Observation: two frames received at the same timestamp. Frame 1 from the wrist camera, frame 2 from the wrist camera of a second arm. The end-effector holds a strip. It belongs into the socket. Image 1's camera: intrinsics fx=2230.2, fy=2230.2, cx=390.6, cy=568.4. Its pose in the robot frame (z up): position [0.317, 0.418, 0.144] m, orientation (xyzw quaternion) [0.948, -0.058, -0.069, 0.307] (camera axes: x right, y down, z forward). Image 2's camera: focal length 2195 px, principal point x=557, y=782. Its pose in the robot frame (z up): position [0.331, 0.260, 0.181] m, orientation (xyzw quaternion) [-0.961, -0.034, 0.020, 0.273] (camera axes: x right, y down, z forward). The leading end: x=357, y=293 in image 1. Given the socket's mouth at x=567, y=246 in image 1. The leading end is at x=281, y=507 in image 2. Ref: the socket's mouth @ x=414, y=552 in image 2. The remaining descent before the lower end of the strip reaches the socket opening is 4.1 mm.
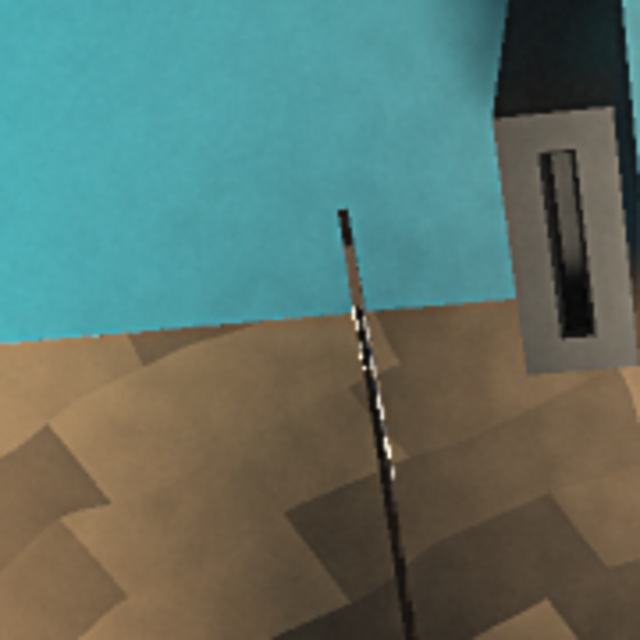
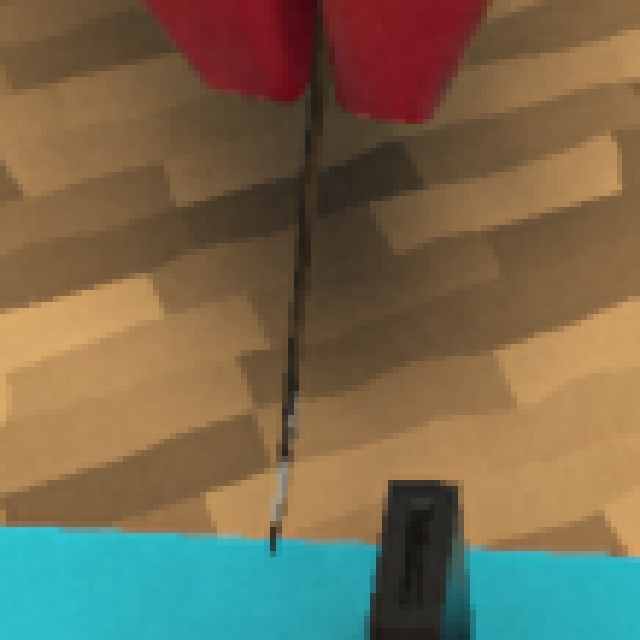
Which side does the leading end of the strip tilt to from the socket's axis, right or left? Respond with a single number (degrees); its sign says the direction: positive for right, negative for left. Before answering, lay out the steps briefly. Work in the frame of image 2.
Leading end at x=281, y=507
30 mm back along its center line: x=306, y=227
If it were straight, that would be at x=224, y=220
The difference has a component of 80.0 px right
At about 15.09 px/mm, that's 80.0 / 15.09 = 5.3 mm
Its rear end leans asin(5.3 / 30) = 10° that way, so its leading end points left
So: -10
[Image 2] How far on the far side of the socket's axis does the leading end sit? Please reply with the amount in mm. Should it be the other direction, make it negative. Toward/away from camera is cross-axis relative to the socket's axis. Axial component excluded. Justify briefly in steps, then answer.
Image 2: leading end at x=281, y=507, socket at x=414, y=552
Image 1: leading end at x=357, y=293, socket at x=567, y=246
Let g be the gap along the axis, d the offset away from image 2's camera, and s the offset to the right in image 2
s ≈ -9.8 mm
In image 2 it looks 4.6 mm out along the axis: 0.62 g + 0.79 d + 0.04 s = 4.6
In image 1 it looks 2.8 mm out along the axis: 0.47 g - 0.81 d - 0.36 s = 2.8
Solving: g = 4.0 mm, d = 3.2 mm
So: 3.2
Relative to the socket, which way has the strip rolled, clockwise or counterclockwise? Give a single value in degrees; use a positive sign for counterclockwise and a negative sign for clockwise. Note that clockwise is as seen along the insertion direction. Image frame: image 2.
0
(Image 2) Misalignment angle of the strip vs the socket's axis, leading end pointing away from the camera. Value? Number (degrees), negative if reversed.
2
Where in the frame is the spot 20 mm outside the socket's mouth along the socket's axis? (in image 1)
x=553, y=466
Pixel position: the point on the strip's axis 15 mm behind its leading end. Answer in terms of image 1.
x=382, y=451
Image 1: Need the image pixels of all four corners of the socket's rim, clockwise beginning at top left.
x=544, y=157, x=569, y=155, x=590, y=331, x=566, y=333
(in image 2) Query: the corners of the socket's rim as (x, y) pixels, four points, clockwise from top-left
x=413, y=502, x=428, y=503, x=415, y=604, x=399, y=603
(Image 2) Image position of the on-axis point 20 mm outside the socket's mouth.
x=393, y=379
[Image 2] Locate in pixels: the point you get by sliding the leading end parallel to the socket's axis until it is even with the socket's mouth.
x=287, y=540
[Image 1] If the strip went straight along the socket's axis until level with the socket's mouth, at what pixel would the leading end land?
x=366, y=254
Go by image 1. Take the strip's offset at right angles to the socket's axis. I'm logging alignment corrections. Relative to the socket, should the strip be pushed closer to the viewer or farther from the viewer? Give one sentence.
It should be pushed closer to the viewer.
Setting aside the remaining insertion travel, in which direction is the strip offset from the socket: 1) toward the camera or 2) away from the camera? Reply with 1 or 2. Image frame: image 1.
2
